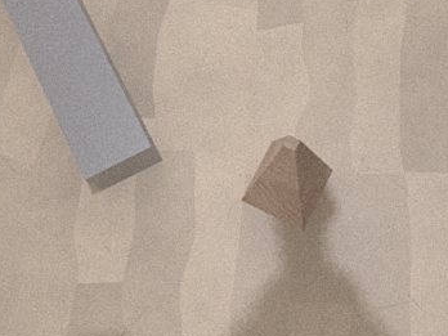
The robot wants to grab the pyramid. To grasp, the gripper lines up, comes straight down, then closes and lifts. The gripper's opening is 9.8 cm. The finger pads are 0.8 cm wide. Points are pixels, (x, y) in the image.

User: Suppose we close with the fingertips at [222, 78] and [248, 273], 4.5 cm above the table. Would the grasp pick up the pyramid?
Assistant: No
